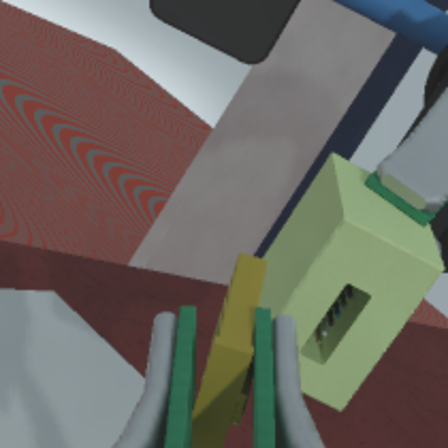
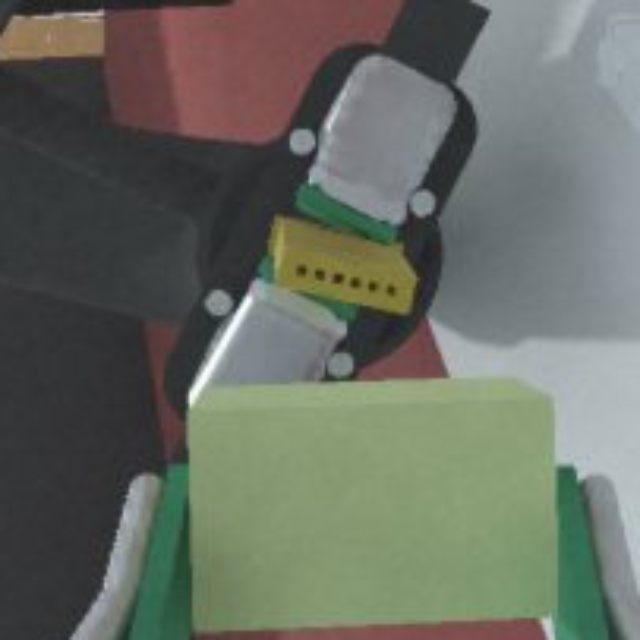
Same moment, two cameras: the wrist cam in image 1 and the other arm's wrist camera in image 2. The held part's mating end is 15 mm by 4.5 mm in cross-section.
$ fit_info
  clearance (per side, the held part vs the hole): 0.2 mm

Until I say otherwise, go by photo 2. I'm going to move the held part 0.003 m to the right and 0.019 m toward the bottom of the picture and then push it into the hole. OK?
Not yet. Swing the held part's back end 7° toward the bottom of the picture, pivoting on its tip. Twist it 14° clockwise, as seen from its back end. Then make that move, and guide it straight in.
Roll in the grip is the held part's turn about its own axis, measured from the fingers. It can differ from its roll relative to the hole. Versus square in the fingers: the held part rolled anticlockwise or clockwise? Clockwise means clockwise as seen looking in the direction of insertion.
clockwise
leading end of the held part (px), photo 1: (240, 298)
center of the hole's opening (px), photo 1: (335, 324)
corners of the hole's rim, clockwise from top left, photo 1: (347, 282), (372, 295), (323, 365), (298, 353)
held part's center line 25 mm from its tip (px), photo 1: (220, 384)
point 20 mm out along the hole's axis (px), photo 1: (345, 397)
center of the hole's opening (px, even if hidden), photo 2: (376, 468)
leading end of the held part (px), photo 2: (346, 280)
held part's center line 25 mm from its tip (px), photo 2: (336, 253)
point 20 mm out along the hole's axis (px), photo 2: (367, 446)
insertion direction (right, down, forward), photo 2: [0.06, -0.02, -1.00]
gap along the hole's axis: 0.011 m
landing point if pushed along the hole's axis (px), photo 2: (350, 282)
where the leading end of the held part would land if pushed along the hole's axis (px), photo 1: (240, 263)
